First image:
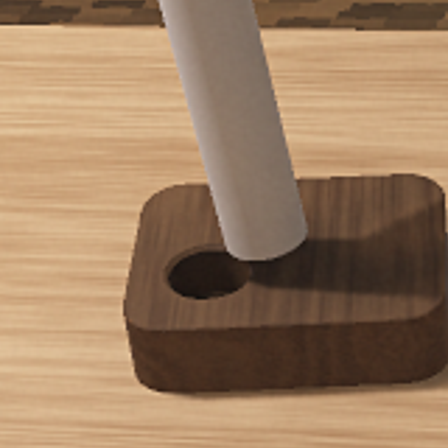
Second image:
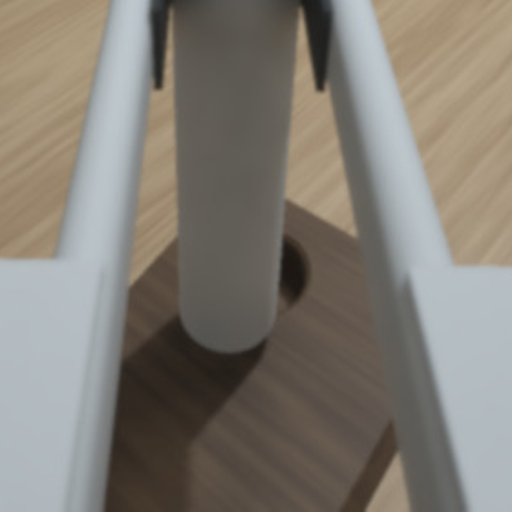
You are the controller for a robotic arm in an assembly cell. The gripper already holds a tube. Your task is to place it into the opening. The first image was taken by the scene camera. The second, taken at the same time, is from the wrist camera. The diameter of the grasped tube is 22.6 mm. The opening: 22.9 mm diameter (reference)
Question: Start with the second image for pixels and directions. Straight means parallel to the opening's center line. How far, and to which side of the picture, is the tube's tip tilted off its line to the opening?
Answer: 6° to the left

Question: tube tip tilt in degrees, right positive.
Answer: -6

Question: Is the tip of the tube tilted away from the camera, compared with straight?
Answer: No

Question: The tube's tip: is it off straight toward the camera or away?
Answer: Toward, by 3°.

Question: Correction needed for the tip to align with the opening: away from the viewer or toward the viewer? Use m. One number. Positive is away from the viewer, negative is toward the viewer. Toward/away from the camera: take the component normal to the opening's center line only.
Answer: 0.0138

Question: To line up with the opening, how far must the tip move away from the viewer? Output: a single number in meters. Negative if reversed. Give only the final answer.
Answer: 0.0138
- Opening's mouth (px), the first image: (209, 270)
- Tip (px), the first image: (266, 236)
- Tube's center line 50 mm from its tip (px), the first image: (225, 75)
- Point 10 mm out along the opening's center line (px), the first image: (204, 241)
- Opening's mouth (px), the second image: (261, 270)
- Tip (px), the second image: (227, 306)
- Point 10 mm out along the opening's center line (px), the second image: (258, 246)
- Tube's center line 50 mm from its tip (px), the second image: (231, 152)
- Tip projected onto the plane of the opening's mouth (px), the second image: (230, 326)
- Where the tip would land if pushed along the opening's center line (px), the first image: (269, 262)
